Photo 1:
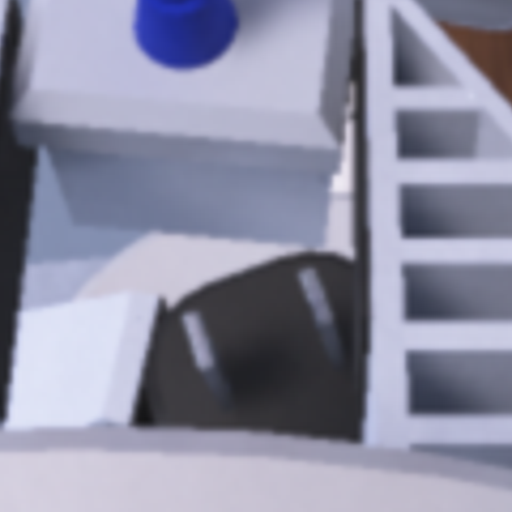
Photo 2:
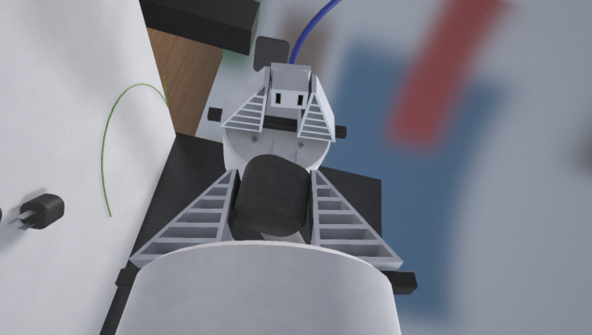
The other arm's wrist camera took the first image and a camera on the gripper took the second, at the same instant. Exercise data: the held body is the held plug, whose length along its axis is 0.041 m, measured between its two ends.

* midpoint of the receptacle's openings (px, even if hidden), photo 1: (209, 165)
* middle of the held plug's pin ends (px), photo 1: (257, 317)
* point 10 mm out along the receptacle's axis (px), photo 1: (217, 213)
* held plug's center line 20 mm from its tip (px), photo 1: (283, 378)
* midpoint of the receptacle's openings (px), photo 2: (289, 99)
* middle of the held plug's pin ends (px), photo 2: (282, 147)
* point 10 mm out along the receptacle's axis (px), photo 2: (288, 111)
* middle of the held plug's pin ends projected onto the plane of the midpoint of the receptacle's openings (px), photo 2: (285, 99)
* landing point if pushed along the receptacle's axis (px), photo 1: (237, 168)
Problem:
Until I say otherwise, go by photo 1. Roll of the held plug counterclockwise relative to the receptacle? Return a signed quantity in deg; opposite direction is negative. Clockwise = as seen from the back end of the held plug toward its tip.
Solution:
-25
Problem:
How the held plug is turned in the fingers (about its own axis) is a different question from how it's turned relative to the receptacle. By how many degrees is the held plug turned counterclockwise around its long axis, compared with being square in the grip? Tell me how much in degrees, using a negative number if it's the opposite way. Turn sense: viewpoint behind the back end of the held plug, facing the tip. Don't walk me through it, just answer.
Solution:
-30
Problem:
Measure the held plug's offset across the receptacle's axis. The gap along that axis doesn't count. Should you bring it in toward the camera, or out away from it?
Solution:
Out away from it
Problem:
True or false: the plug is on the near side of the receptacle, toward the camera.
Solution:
True
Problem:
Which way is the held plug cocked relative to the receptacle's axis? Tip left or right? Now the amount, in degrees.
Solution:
6° left
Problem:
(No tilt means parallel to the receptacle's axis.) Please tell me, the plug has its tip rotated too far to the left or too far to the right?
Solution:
Too far to the left.
